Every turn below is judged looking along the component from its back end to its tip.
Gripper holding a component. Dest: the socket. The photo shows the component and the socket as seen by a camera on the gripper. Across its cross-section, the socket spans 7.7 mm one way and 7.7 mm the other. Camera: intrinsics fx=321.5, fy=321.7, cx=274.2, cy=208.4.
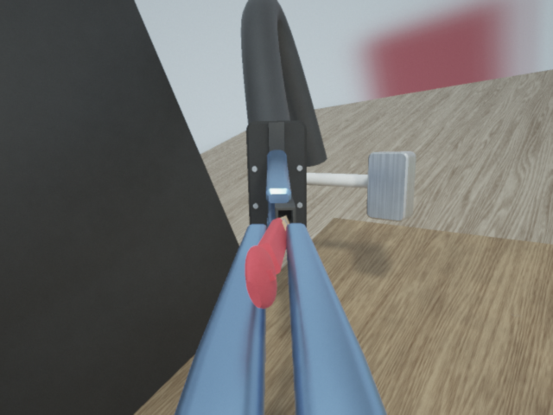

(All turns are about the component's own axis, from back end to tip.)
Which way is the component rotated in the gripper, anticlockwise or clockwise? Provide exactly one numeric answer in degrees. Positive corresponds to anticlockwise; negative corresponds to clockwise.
22
